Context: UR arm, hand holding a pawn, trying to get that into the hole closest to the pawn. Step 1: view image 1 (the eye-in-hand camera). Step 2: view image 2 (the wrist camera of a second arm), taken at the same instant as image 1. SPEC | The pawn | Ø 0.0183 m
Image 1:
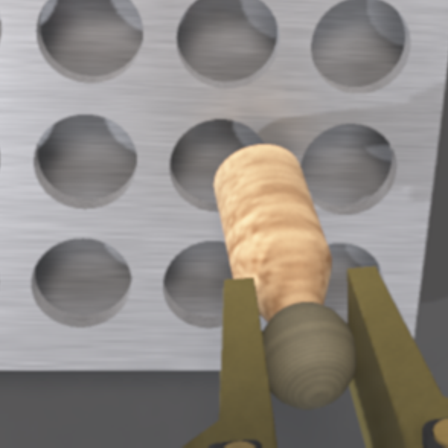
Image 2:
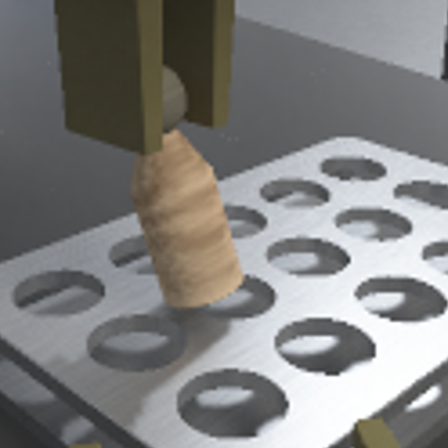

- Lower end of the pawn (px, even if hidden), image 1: [257, 178]
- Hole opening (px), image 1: [219, 166]
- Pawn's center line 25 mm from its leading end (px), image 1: [282, 267]
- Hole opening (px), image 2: [230, 295]
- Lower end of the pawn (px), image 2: [204, 289]
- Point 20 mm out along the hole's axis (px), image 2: [232, 216]
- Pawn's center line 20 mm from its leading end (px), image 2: [179, 206]
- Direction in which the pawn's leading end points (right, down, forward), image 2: [0.27, 0.93, 0.25]
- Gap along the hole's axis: 4 mm
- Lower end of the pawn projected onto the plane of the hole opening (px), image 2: [203, 306]
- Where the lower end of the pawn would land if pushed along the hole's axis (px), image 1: [256, 169]

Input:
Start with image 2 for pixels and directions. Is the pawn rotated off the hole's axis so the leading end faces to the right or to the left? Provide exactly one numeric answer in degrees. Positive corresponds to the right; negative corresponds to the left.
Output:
16

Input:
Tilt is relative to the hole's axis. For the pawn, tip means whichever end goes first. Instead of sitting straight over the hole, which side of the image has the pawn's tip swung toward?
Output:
Right

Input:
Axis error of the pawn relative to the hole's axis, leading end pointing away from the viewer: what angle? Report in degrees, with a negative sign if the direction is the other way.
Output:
-6

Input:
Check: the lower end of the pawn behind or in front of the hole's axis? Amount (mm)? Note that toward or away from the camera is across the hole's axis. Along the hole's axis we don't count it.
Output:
5 mm in front

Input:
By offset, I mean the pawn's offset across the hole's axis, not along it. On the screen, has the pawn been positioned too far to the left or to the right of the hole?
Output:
It has been positioned too far to the left.
